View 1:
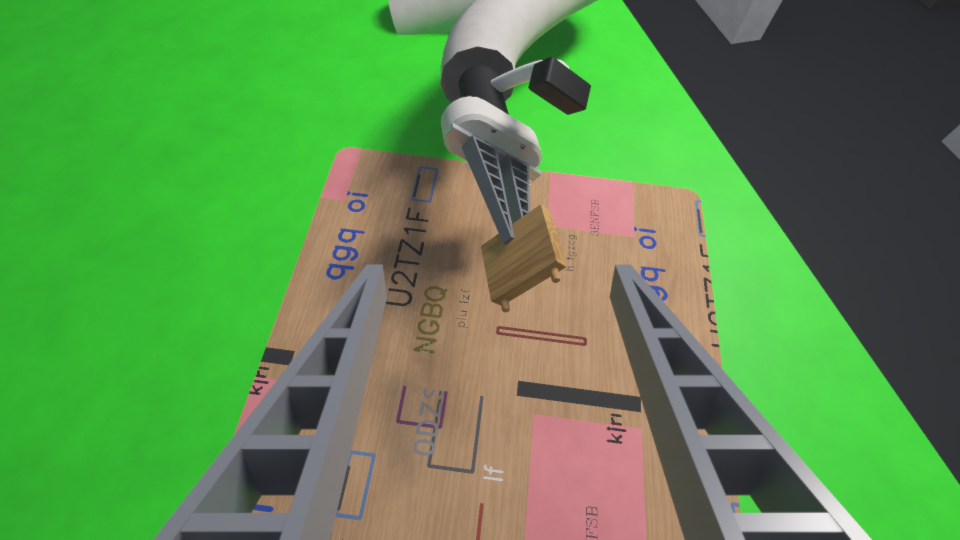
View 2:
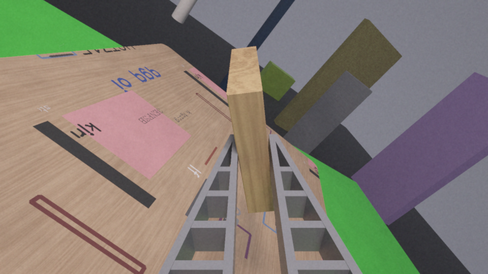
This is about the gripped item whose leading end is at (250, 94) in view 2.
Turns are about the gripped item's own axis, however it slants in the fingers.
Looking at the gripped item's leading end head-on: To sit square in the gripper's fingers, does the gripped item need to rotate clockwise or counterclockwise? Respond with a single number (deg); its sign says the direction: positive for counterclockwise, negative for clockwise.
7.2

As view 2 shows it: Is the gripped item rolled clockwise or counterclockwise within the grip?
counterclockwise
